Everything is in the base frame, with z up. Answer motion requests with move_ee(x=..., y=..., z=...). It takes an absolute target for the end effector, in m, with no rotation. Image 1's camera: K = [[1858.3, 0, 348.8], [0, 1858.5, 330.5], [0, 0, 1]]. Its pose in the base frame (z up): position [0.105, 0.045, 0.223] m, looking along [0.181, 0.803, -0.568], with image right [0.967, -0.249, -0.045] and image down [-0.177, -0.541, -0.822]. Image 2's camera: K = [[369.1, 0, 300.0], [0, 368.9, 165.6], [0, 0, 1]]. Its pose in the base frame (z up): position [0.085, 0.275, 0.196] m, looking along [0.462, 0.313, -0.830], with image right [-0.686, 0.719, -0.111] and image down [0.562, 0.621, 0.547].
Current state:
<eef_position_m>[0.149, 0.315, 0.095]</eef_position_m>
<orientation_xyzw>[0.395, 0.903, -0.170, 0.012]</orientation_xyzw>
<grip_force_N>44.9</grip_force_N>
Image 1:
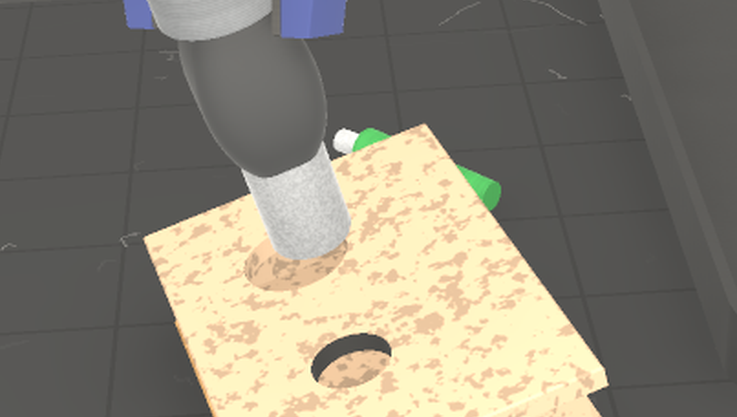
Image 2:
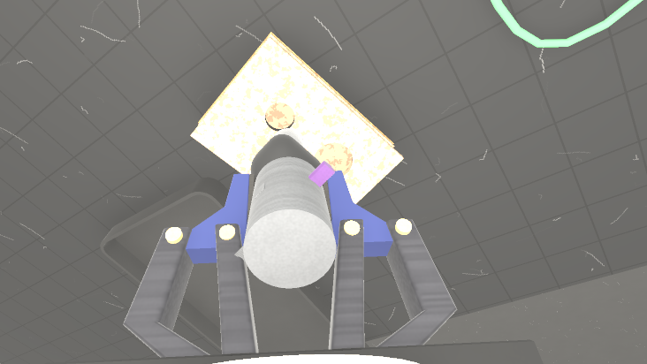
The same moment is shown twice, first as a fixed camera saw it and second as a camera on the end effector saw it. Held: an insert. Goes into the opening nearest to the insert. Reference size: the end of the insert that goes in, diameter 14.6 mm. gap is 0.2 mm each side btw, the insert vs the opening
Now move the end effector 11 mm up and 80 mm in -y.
move_ee(x=0.149, y=0.235, z=0.106)
